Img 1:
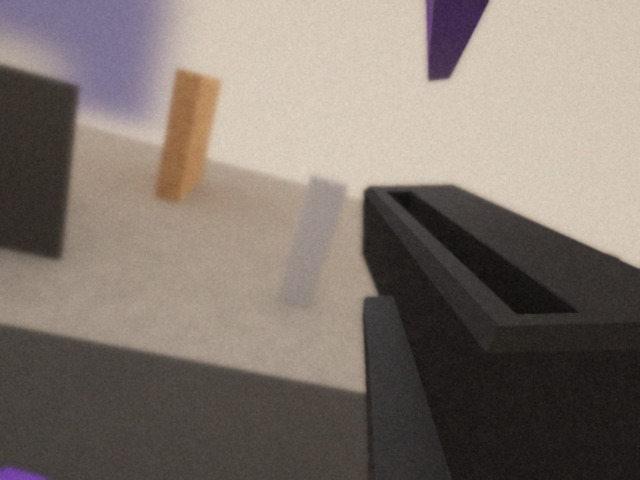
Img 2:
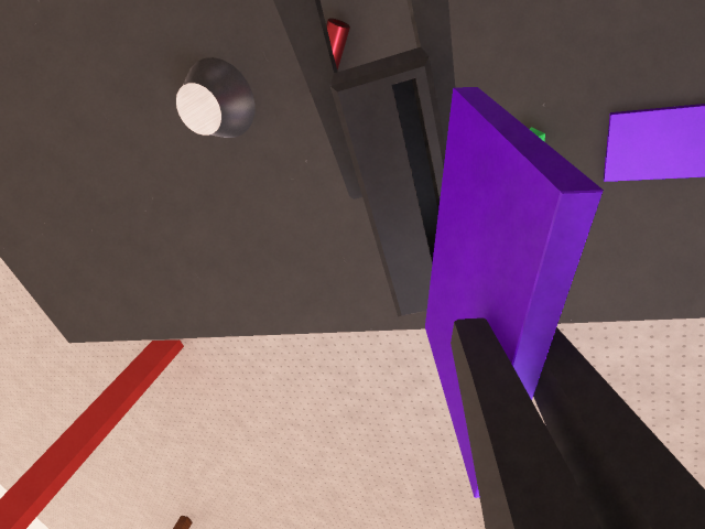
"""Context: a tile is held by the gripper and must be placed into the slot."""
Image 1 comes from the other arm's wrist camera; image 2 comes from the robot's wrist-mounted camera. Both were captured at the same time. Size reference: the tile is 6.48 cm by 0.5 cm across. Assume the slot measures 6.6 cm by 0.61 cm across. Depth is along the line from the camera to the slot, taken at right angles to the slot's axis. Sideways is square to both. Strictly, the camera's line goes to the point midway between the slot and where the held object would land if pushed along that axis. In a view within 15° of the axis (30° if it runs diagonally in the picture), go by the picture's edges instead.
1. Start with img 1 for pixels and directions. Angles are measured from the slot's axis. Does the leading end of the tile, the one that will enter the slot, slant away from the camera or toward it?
toward
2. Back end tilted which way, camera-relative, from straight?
Away from the camera.
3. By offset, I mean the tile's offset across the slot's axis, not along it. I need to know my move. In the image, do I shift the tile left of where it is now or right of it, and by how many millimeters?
Right of it, 0.7 mm
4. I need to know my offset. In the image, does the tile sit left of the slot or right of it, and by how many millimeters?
Left of it, 0.7 mm
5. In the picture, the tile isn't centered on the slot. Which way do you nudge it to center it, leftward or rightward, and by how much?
Rightward, 0.7 mm
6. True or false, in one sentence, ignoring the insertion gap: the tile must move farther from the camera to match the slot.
True, it must move farther from the camera.
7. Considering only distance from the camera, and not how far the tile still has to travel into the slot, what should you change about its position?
Move it farther from the camera
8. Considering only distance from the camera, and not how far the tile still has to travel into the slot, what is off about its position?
It is too close to the camera
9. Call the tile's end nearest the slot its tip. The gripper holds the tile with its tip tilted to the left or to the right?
The tip is tilted to the right.
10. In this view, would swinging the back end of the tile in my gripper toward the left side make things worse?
Yes
